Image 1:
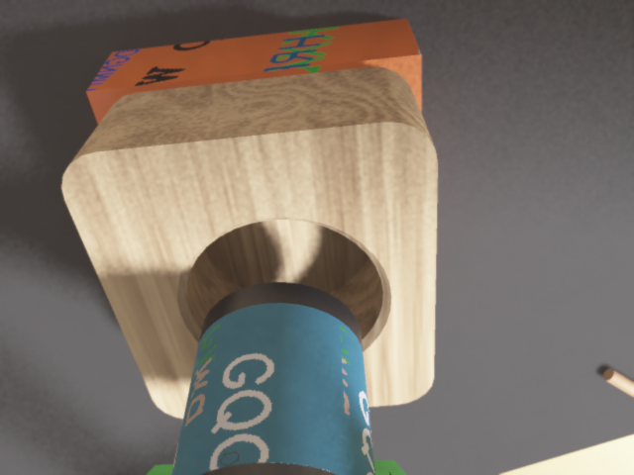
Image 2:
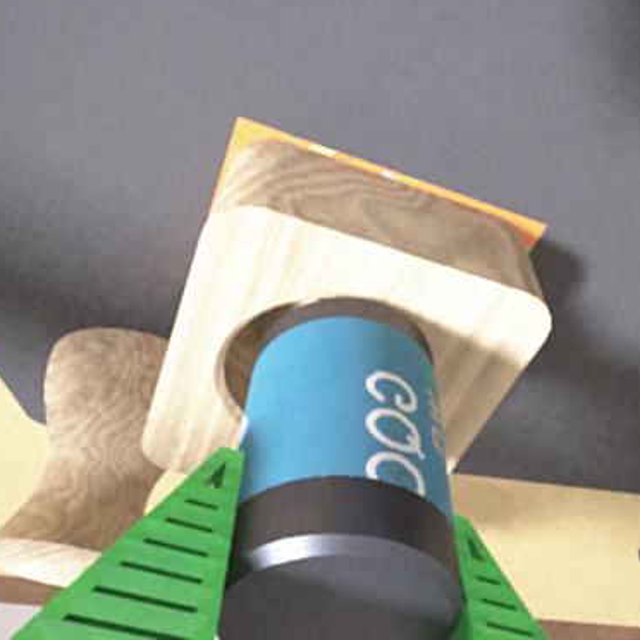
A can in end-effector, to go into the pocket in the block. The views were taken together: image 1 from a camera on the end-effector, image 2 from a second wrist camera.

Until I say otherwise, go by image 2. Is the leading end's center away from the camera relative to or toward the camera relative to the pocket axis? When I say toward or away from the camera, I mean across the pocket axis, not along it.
Toward
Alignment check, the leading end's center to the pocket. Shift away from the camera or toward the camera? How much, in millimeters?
Away, 9.0 mm
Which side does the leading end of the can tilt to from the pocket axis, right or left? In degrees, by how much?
Left, 1°
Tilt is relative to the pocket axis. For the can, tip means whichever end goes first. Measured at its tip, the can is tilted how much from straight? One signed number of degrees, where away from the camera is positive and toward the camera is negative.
+2°
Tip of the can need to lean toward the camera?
Yes
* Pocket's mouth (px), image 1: x=284, y=305
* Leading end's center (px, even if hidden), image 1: x=281, y=335
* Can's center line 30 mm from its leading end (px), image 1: x=276, y=432
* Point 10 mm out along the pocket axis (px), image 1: x=283, y=333
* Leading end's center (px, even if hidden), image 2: x=345, y=361
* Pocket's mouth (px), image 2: x=324, y=383
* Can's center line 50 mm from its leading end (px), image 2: x=337, y=553
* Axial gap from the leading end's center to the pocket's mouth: 0.8 mm
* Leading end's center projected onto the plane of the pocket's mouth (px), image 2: x=345, y=359
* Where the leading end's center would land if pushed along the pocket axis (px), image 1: x=282, y=333
